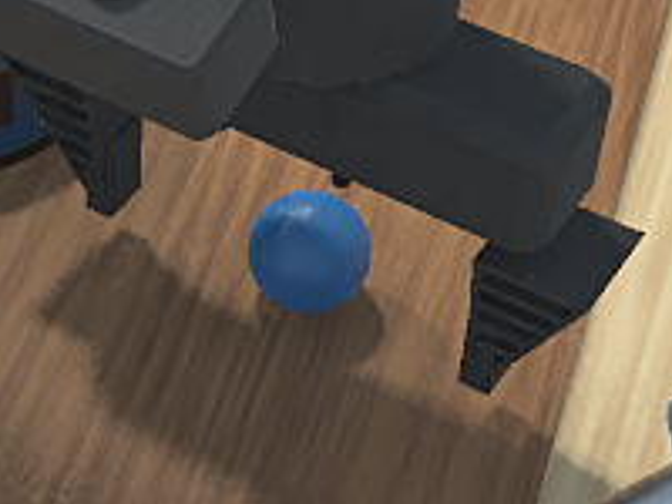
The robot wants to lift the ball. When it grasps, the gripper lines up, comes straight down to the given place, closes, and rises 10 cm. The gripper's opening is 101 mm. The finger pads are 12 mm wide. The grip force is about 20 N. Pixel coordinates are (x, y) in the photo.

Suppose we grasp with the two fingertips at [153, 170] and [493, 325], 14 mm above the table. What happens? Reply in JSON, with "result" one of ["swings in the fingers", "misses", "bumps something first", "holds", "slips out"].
{"result": "holds"}
